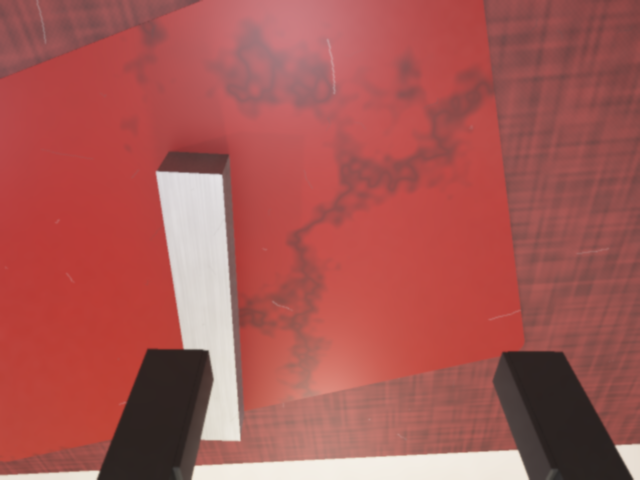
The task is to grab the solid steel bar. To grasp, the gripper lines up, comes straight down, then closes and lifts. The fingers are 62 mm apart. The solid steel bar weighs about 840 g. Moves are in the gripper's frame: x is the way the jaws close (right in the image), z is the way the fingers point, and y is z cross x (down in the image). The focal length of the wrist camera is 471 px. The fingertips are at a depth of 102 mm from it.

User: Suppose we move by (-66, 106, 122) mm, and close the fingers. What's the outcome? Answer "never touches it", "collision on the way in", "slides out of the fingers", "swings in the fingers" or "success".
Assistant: success

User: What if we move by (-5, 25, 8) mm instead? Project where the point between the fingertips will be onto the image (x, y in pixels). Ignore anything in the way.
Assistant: (326, 404)

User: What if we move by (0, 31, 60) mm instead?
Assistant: (339, 292)

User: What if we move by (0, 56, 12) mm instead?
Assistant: (342, 455)

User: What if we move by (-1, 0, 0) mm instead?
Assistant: (348, 365)

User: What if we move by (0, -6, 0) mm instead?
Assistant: (356, 345)

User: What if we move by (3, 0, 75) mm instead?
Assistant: (349, 194)

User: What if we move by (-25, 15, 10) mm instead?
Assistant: (248, 370)
